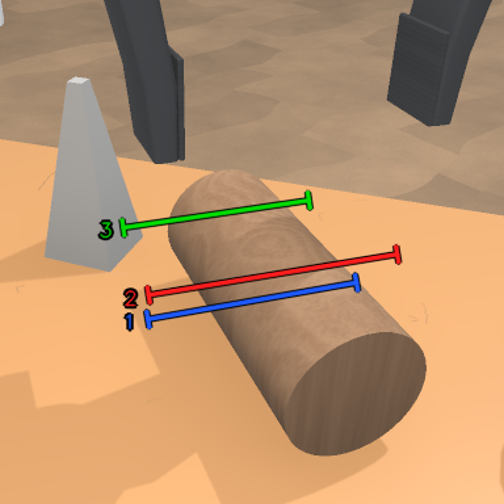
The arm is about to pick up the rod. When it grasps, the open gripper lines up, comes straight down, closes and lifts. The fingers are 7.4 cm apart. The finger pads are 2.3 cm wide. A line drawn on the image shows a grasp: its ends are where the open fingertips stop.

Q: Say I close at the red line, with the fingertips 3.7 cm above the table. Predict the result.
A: It slips out as the fingers close.
